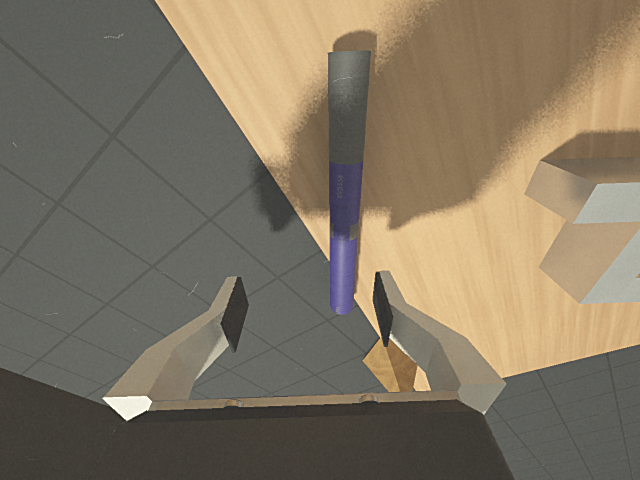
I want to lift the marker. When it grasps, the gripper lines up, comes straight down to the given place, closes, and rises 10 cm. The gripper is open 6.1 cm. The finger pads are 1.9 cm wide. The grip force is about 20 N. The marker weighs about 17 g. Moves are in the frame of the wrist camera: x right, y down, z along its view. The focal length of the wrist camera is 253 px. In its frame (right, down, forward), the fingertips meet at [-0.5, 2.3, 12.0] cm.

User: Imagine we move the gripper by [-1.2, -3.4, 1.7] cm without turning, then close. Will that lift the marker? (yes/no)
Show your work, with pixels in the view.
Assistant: Open fingertips: [232, 221] and [345, 216]
Their height above the table: 0.7 cm
Way in: a finger hits the marker at [348, 209].
Answer: no

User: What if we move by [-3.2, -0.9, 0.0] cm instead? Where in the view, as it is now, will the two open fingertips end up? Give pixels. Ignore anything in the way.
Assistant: [177, 272] and [305, 267]

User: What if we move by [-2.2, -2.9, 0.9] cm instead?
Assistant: [207, 230] and [326, 225]

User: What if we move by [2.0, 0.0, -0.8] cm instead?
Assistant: [285, 294] and [423, 289]

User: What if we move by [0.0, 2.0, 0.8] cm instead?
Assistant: [250, 326] and [370, 321]
